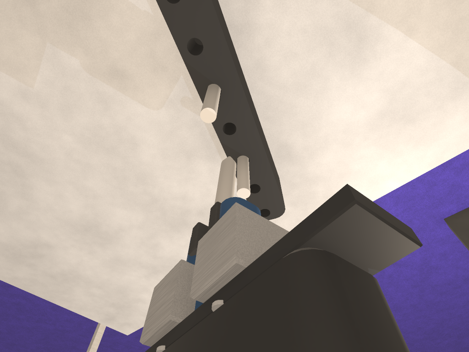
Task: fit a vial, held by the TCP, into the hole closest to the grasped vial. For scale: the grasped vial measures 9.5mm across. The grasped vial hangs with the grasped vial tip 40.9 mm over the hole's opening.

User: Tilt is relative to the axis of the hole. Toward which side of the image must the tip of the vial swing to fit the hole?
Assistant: Left
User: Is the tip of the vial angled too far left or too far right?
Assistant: Too far right
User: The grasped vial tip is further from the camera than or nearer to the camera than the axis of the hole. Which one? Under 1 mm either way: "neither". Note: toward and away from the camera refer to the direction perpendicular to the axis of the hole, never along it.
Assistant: neither
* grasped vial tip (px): (229, 157)
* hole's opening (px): (229, 128)
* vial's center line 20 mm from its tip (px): (227, 175)
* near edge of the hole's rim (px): (229, 122)
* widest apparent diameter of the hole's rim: 14 px
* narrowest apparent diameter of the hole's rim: 12 px
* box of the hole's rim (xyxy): [222, 122, 236, 135]
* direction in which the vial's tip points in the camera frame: [0.05, -0.57, 0.82]
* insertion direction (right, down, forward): [0.01, -0.58, 0.81]
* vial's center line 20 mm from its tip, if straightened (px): (228, 176)
